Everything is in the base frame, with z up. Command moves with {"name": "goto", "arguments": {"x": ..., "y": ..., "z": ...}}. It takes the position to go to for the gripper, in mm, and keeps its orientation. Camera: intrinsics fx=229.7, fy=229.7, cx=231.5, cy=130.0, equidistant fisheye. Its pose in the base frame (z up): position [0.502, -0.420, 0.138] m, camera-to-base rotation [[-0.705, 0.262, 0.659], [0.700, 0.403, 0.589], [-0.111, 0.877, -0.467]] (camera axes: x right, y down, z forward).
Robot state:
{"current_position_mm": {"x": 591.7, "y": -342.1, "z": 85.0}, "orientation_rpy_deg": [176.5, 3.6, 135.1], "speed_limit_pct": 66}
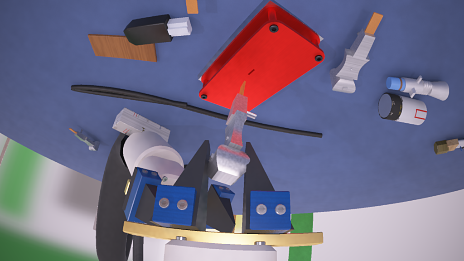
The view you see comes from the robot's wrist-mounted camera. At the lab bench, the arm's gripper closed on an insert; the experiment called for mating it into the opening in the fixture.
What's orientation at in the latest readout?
[176.5, 3.6, 135.1]
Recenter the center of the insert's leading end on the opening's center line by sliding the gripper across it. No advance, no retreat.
{"name": "goto", "arguments": {"x": 585.7, "y": -340.0, "z": 84.7}}
